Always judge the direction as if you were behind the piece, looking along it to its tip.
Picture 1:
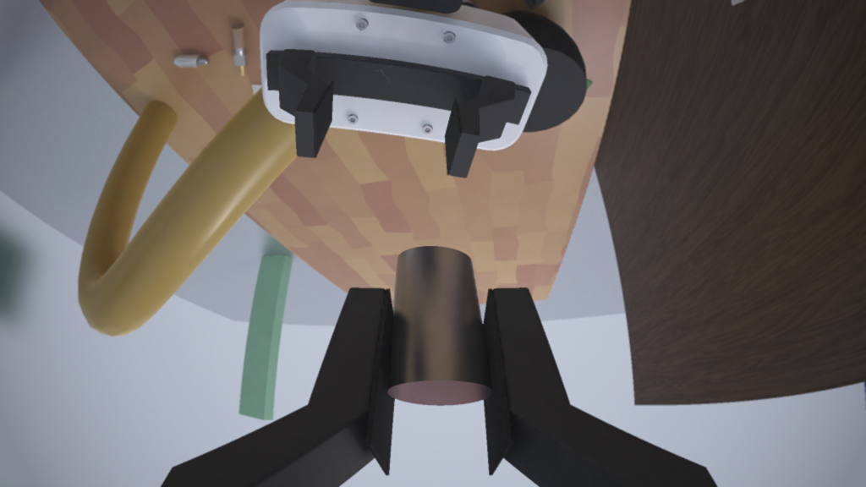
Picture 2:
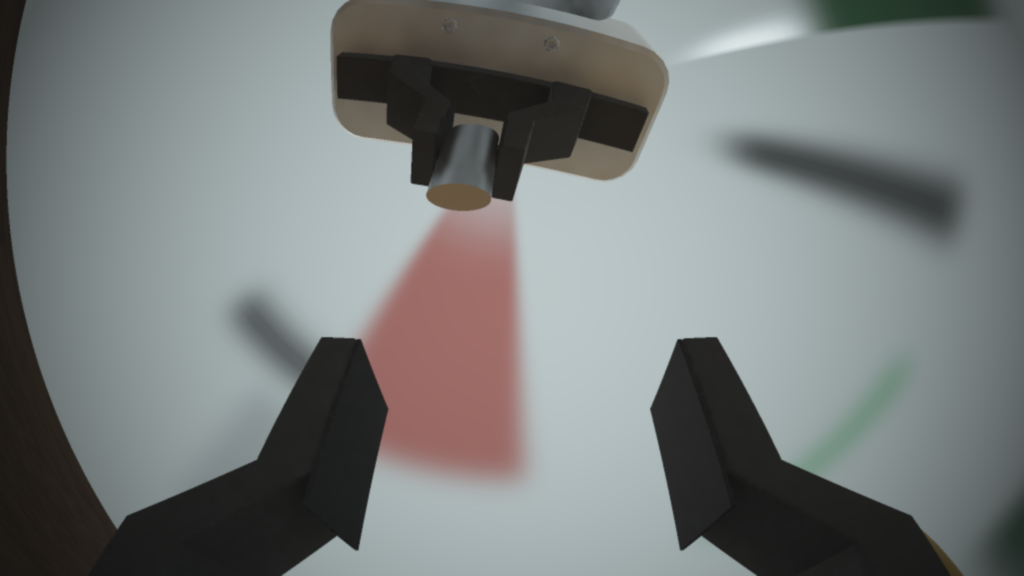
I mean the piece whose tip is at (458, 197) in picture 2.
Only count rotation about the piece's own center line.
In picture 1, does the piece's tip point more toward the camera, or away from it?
Away

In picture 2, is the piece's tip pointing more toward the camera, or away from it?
Toward

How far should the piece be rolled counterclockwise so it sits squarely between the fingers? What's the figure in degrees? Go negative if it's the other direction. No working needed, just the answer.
7
